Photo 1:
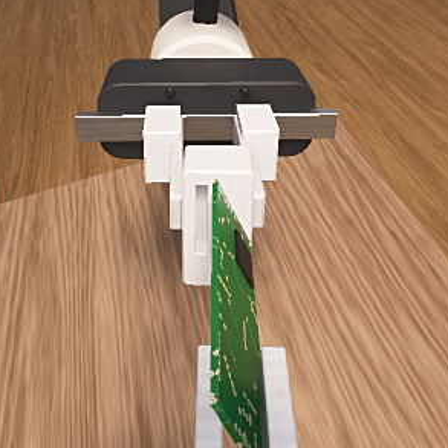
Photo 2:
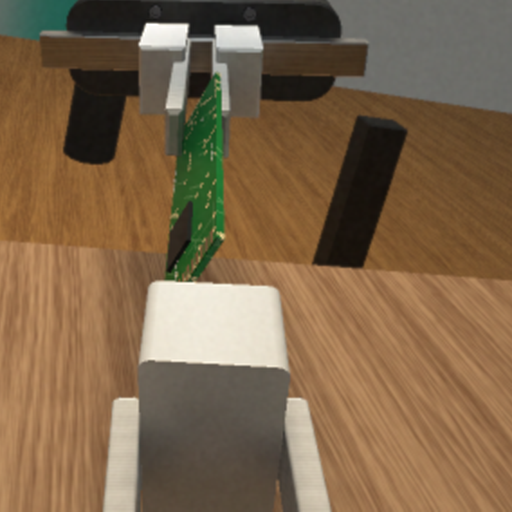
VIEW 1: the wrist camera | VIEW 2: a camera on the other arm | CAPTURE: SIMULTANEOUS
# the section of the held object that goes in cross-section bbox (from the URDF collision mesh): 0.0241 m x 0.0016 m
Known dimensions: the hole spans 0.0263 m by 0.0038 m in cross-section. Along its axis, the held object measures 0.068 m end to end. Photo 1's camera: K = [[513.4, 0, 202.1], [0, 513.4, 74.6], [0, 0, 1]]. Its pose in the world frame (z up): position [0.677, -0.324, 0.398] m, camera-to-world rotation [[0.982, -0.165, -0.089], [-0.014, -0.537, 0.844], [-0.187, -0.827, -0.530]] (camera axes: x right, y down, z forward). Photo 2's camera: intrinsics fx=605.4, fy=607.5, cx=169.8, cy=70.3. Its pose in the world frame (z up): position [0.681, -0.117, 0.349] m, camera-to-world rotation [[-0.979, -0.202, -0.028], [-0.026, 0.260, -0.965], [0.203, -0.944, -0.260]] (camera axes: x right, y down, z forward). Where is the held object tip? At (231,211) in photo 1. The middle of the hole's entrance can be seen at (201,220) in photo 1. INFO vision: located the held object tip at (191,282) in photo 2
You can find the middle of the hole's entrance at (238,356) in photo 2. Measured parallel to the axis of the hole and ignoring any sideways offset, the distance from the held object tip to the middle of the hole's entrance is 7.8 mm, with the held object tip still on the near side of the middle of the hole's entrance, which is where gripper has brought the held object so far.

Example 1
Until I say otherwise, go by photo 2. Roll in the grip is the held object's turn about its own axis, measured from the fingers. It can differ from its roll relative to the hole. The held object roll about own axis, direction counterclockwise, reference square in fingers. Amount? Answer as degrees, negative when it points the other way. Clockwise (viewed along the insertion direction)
25
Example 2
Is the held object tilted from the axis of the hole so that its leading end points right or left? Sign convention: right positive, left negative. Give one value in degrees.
0
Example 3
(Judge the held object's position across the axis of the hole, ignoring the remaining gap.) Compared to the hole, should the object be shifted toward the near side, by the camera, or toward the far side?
Toward the far side, 9.8 mm.
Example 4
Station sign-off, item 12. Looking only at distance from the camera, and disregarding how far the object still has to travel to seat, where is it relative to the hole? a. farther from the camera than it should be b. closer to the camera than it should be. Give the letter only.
b
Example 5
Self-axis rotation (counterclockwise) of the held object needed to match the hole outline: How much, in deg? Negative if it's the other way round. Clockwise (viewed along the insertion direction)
-25
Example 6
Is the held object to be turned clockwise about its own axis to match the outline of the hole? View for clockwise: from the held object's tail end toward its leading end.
yes
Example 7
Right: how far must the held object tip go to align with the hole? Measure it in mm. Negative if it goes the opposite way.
8.8
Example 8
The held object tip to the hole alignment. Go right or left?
right
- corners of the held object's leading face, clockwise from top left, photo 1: (212,180), (217,178), (249,240), (245,242)
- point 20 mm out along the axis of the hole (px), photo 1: (199,265)
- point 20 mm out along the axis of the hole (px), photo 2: (235,275)
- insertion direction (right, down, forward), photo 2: [-0.06, 0.44, -0.90]
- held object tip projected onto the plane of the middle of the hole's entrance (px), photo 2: (189,316)
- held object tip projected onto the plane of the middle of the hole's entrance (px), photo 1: (230,195)
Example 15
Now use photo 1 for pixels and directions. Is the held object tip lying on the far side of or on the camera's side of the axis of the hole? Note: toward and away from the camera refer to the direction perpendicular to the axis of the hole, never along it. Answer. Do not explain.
camera's side
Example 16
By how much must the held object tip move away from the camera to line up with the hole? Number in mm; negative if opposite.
9.4
